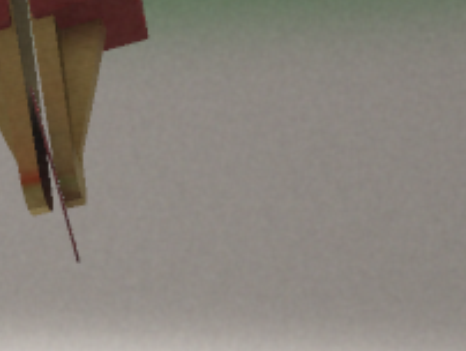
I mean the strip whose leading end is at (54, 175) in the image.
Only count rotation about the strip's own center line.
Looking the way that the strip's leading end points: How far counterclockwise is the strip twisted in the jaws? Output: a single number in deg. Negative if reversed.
-4

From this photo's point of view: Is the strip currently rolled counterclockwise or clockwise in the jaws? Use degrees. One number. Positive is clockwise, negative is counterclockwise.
-4
